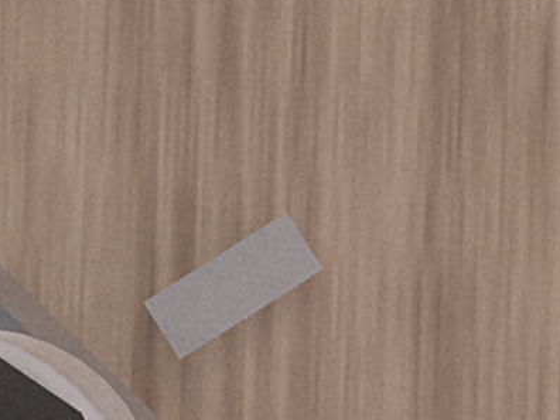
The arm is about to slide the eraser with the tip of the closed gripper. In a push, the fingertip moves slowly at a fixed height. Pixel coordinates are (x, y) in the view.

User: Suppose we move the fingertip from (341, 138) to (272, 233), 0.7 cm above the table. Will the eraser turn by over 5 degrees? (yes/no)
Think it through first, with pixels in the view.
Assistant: In the view, it goes mostly down.
The center of mass is at (233, 286).
The push's line passes through the center of mass.
Pushing down, through the center of mass, slides it with almost no turn.
Answer: no
